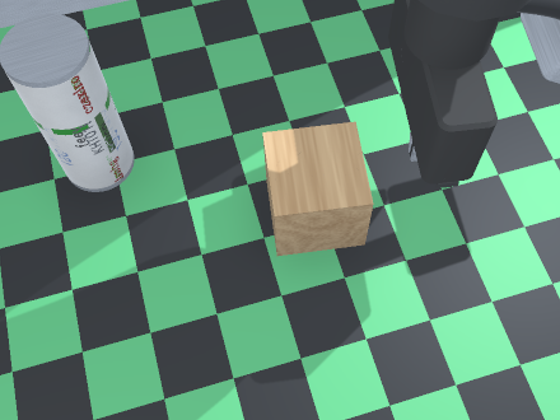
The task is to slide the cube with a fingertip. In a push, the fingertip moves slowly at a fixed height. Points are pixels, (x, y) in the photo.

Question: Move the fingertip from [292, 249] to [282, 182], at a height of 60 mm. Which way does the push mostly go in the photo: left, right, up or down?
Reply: up

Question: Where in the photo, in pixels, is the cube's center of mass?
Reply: [315, 190]

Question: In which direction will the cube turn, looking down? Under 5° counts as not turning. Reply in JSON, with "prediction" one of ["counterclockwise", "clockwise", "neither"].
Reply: {"prediction": "clockwise"}
